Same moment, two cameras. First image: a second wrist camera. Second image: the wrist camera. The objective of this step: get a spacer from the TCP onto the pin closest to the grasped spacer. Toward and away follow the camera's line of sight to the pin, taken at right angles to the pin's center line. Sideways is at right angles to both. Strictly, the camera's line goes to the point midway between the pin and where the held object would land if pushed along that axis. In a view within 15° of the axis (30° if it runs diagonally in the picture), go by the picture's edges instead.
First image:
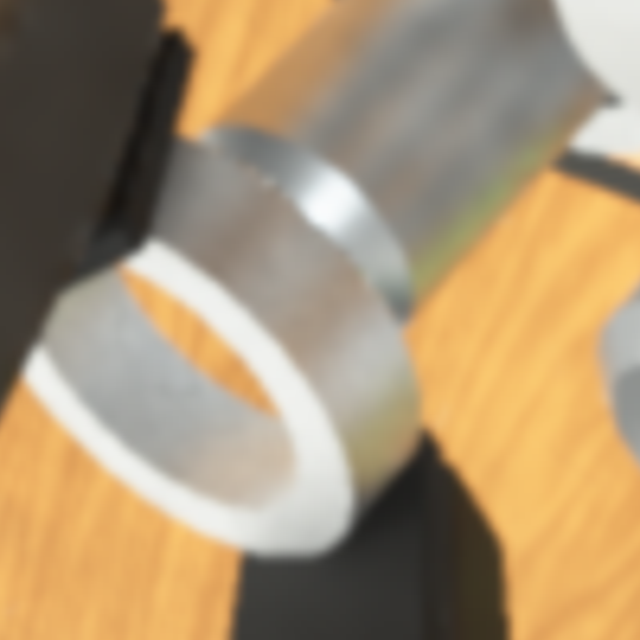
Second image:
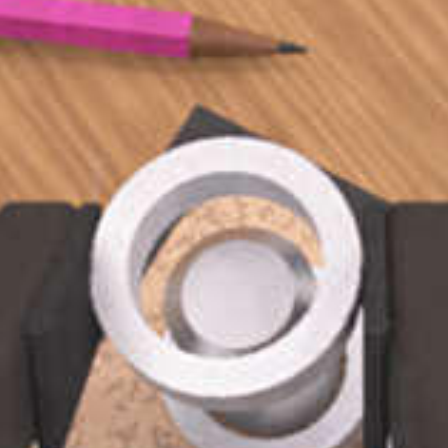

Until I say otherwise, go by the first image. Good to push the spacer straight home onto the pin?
Yes. It's lined up and straight, so slide it straight on.
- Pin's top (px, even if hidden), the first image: (274, 262)
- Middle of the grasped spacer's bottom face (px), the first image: (236, 301)
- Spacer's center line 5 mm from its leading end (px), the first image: (172, 369)
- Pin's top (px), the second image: (238, 293)
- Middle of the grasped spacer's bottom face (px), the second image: (234, 285)
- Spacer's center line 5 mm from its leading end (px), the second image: (226, 266)
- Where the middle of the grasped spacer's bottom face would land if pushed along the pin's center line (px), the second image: (239, 296)
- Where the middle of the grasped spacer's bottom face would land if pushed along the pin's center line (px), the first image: (275, 260)
